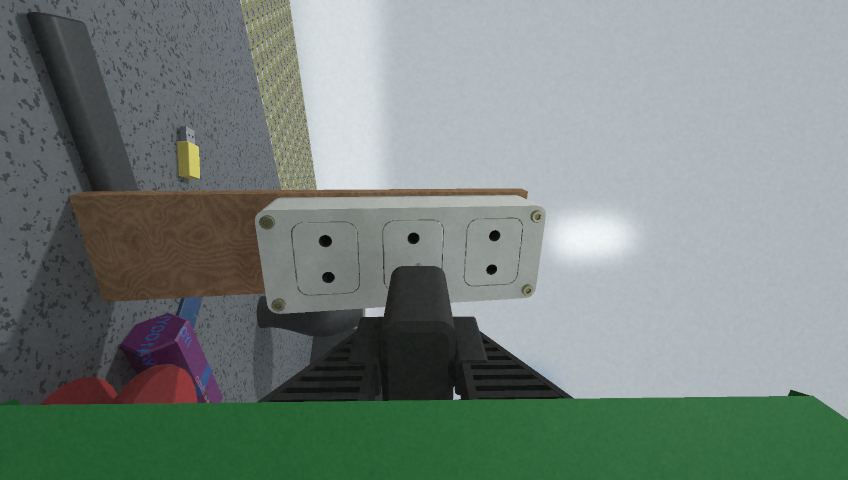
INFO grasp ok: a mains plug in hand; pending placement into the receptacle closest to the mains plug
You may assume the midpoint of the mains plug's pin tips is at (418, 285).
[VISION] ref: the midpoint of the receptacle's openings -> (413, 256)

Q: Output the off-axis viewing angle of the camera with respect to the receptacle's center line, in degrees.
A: 22.4 deg
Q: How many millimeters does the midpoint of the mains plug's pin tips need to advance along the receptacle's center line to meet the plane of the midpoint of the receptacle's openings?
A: 14 mm
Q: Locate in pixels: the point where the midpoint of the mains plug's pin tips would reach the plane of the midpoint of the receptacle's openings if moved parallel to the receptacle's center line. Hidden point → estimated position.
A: (414, 273)
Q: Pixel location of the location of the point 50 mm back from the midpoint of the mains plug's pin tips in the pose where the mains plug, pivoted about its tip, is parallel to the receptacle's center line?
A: (438, 349)
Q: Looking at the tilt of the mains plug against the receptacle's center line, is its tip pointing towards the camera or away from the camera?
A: Away
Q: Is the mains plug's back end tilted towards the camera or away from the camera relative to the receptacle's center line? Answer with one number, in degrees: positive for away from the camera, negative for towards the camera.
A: -2.3
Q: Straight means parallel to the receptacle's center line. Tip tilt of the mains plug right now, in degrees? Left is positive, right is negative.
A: -7.6°
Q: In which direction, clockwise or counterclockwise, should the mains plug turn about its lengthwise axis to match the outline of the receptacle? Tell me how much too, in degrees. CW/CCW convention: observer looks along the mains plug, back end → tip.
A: Clockwise, 0.5 deg
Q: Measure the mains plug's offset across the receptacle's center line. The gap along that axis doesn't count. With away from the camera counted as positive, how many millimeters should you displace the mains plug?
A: -9 mm
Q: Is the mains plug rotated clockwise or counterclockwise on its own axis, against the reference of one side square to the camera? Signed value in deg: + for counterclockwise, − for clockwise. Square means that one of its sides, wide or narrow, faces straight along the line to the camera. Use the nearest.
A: 0.0
